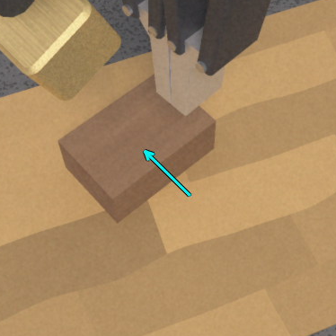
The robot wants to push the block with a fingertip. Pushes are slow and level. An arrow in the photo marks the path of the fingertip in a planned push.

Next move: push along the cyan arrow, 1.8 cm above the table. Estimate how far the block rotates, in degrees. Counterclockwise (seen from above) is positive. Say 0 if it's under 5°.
0
